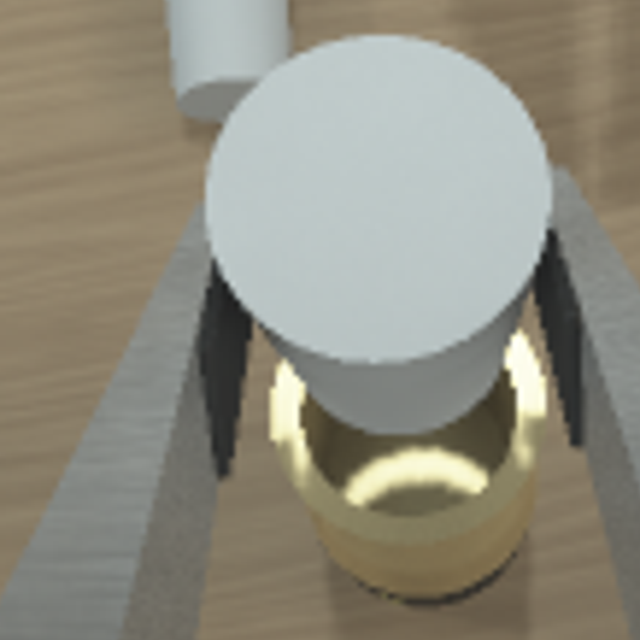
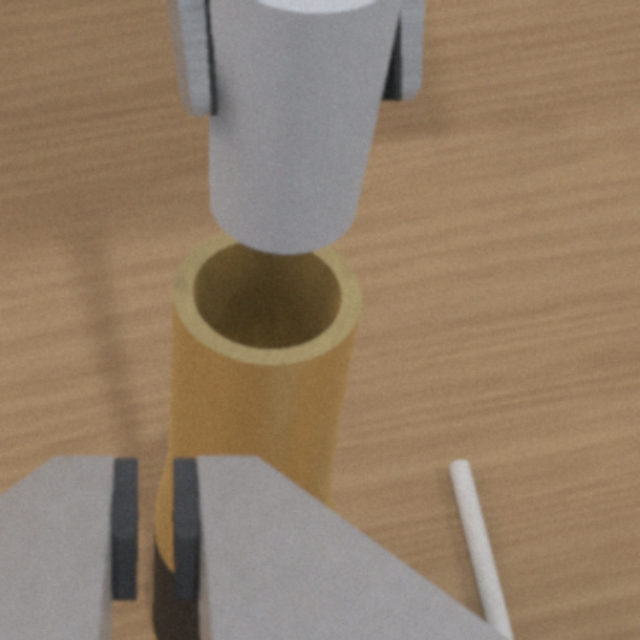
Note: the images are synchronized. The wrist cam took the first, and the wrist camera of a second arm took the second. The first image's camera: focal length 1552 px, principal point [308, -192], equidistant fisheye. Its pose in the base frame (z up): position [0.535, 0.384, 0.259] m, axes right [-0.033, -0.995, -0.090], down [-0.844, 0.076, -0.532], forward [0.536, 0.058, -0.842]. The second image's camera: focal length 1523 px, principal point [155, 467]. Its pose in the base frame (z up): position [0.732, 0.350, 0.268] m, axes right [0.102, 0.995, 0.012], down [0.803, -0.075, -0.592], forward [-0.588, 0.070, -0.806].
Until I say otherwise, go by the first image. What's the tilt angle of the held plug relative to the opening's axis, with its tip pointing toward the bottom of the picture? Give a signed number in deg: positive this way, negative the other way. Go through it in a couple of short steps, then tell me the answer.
Tip at [398, 327]
30 mm back along its center line: [385, 242]
If it were straight, that would be at [385, 242]
The difference has a component of 0.0 px toward the bottom of the picture
At about 12.01 px/mm, that's 0.0 / 12.01 = 0.0 mm
Its top leans asin(0.0 / 30) = 0° that way
Answer: 0

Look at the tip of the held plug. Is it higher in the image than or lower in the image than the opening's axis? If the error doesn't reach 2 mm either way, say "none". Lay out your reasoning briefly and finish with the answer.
Tip at [398, 327], opening at [408, 410]
Gap along the axis ≈ 24.2 mm
Pushed straight in, it lands at [406, 375]
Its miss has a component of 35.6 px toward the top of the picture
Scale that way ≈ 8.65 px/mm
Offset = 35.6 / 8.65 = 4.1 mm
Answer: Higher
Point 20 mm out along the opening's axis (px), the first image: [402, 376]
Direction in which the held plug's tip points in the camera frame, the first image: [0.09, 0.53, 0.84]
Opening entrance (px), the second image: [267, 293]
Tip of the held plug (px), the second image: [283, 201]
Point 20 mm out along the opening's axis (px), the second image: [276, 202]
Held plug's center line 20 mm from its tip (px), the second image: [294, 94]
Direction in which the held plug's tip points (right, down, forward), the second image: [-0.01, 0.59, 0.81]
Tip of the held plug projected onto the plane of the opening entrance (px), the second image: [271, 311]
